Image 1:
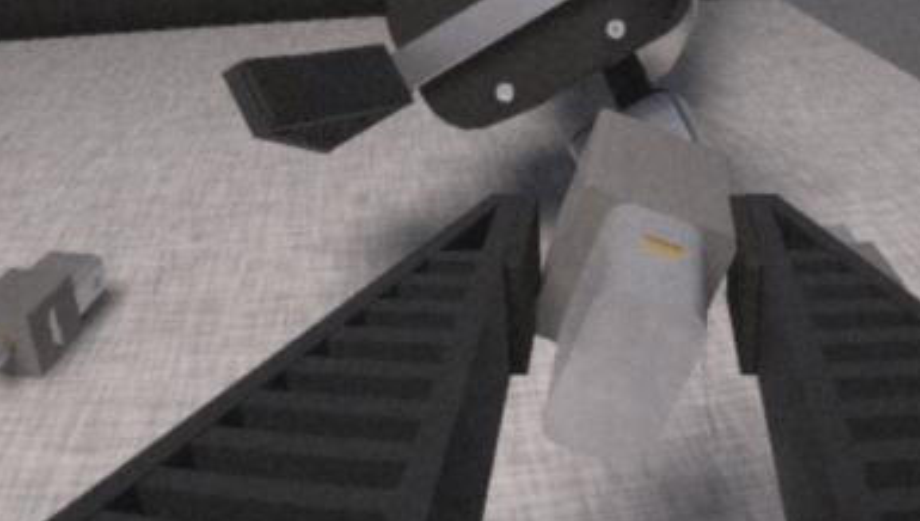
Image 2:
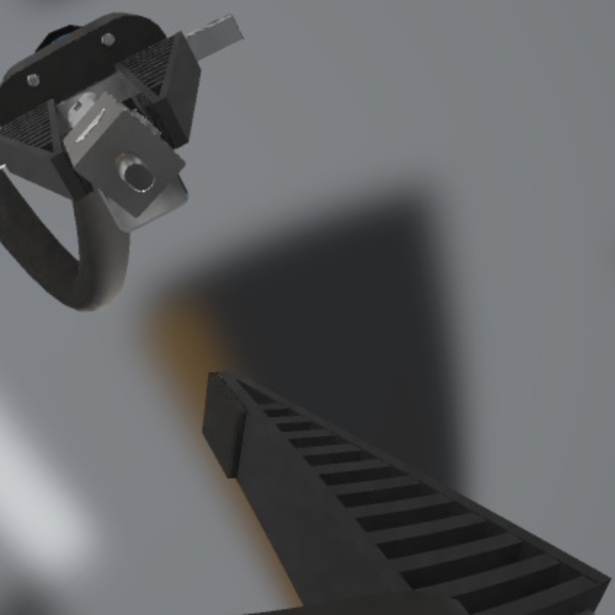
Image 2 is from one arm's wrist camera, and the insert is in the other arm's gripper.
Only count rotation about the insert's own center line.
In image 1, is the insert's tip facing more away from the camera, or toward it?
Away

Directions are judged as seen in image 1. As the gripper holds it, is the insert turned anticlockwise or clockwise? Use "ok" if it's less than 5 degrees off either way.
Clockwise

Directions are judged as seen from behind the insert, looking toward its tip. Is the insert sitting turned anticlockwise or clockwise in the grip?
Clockwise

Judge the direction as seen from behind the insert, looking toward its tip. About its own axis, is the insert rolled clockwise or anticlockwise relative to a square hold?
Clockwise
